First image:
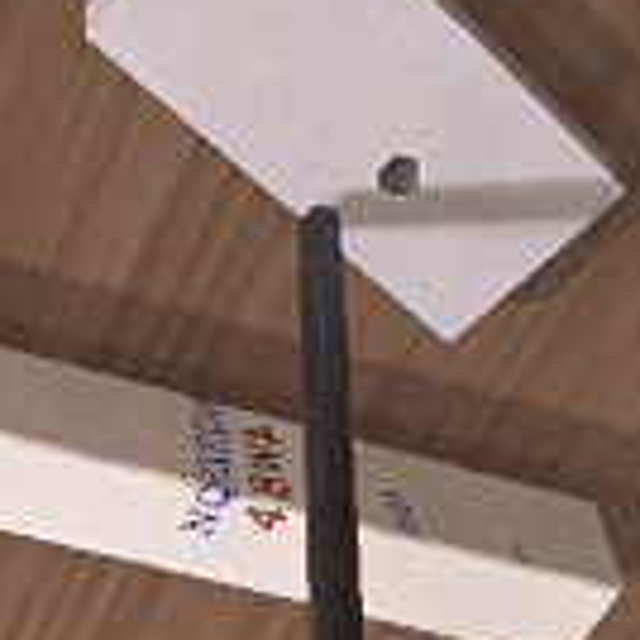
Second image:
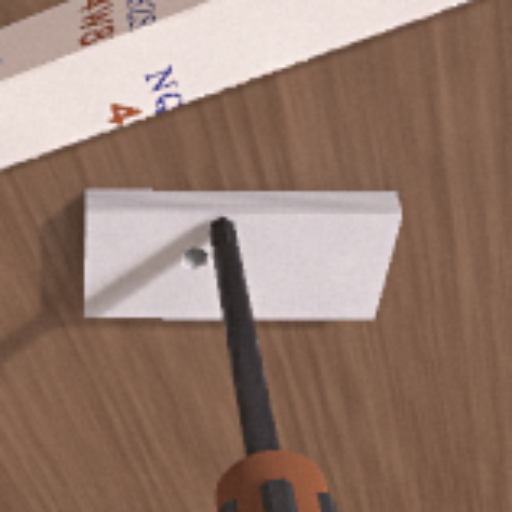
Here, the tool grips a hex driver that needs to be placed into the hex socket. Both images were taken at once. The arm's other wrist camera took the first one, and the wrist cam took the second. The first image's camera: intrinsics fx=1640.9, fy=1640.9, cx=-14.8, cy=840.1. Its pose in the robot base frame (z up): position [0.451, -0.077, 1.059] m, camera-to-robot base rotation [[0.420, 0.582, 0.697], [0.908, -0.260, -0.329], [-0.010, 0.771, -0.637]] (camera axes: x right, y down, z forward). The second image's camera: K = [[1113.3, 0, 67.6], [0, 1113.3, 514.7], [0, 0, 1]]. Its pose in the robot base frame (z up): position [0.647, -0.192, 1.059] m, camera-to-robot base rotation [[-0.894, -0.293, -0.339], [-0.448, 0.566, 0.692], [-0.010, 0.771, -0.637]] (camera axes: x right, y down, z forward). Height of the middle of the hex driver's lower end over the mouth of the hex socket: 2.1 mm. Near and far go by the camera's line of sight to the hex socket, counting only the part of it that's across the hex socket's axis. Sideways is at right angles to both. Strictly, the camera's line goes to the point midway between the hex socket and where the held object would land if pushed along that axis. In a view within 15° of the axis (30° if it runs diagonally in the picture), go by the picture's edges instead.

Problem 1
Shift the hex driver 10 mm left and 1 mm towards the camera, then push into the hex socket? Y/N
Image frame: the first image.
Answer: No. That move goes the wrong way. Swing the hex driver's rear end 6 deg right and 3 deg towards the camera, pivoting on its tip. Shift the hex driver 10 mm right and 1 mm towards the camera. Then guide it straight in.
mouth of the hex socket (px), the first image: [400, 177]
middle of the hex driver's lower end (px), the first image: [320, 221]
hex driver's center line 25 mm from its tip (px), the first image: [325, 359]
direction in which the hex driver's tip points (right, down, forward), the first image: [0.09, -0.83, 0.56]
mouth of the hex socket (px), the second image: [194, 258]
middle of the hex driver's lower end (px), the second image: [221, 227]
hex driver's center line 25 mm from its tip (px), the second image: [234, 296]
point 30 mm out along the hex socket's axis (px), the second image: [204, 358]
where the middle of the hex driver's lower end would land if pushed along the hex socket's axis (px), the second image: [220, 221]
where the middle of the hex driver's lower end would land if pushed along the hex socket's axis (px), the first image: [317, 211]
